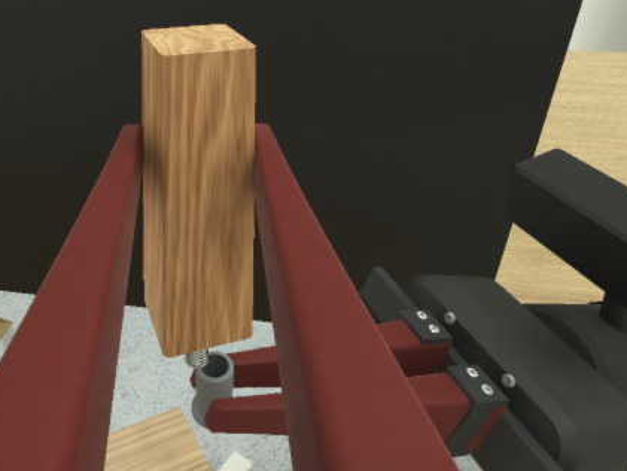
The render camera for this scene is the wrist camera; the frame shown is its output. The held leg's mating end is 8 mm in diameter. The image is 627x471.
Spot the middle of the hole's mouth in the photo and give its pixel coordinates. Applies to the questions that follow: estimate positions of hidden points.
(214, 365)

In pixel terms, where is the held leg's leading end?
(196, 359)

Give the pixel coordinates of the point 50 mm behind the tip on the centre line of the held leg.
(196, 227)

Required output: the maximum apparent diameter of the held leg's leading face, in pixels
24 px

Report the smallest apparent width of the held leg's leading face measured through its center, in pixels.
19 px

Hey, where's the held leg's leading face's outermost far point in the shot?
(196, 349)

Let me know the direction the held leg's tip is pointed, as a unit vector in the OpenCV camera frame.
[-0.01, 0.88, 0.47]

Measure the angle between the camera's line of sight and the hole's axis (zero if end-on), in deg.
39 degrees

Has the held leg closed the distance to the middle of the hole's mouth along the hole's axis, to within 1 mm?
No

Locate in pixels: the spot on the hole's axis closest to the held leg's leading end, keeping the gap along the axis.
(214, 350)

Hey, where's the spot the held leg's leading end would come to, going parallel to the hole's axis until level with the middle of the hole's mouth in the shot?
(196, 374)

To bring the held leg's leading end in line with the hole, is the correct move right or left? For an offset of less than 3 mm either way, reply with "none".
Right

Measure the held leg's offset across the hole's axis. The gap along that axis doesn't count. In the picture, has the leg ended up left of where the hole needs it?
Yes

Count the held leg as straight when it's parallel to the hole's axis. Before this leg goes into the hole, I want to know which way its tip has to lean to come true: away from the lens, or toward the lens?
Away from the lens

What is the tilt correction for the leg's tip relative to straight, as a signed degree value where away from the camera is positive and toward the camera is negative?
+3°

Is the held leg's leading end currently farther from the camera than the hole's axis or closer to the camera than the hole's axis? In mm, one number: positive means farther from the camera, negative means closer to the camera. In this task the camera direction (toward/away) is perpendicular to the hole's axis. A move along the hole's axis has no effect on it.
-4

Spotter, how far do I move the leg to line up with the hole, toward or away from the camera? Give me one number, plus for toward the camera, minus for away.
-4 mm
